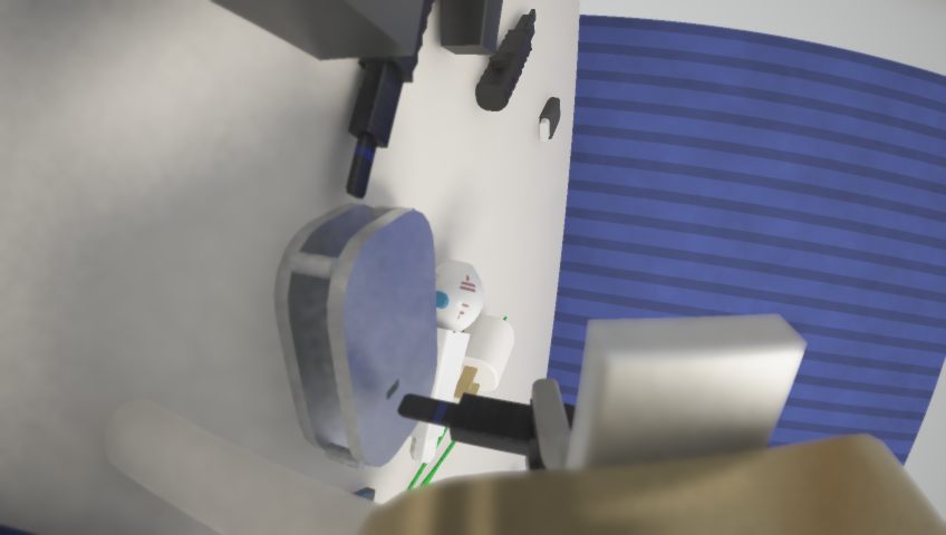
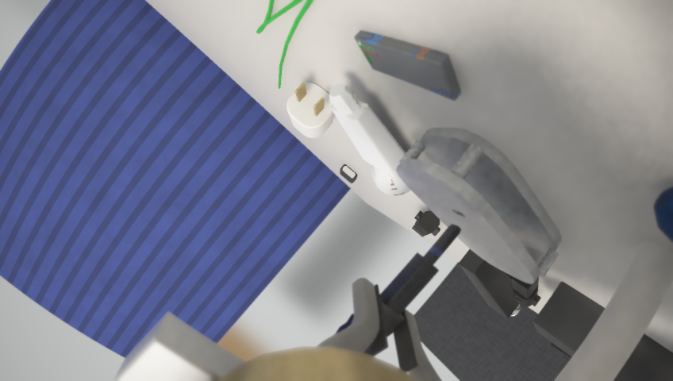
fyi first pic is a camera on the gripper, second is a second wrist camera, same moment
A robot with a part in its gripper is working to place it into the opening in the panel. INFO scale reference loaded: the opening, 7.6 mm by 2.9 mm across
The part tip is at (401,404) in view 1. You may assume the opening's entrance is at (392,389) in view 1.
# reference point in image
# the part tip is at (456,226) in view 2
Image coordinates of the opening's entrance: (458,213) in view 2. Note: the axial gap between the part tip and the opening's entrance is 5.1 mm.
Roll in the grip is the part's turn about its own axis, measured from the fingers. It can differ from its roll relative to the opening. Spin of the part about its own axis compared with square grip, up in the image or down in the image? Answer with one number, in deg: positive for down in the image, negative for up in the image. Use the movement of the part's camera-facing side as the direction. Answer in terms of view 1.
12.9

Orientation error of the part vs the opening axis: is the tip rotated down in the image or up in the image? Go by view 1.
Down

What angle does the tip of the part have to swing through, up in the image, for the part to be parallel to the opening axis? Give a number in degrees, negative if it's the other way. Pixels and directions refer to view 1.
1.9

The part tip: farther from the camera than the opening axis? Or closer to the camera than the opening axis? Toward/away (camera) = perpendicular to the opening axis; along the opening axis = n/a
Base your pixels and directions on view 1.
Closer

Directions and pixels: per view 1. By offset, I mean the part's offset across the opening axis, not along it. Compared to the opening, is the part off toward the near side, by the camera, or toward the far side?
Toward the near side, 3.3 mm.

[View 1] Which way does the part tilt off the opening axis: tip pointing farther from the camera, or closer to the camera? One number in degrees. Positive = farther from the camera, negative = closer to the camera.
-1.8

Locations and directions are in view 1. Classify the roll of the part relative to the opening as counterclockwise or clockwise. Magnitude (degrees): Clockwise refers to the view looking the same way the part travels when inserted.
Counterclockwise, 12.9°

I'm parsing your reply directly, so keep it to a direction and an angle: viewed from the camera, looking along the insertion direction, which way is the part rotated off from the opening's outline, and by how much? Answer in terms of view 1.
counterclockwise 12.9°

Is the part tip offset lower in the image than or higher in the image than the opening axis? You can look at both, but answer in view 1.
Lower

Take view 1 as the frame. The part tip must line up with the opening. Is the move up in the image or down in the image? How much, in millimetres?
Up, 3.3 mm
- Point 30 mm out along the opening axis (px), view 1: (495,414)
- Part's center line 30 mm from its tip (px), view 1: (510,426)
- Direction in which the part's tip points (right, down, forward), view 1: [-0.95, -0.12, 0.28]
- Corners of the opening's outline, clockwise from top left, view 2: (450,208), (462,212), (466,217), (455,213)
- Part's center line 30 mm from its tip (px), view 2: (401,291)
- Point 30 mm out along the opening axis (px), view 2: (407,277)
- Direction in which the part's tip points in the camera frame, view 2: [0.66, -0.75, 0.00]
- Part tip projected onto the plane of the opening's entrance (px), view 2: (465,215)
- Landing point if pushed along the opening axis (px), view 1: (385,399)
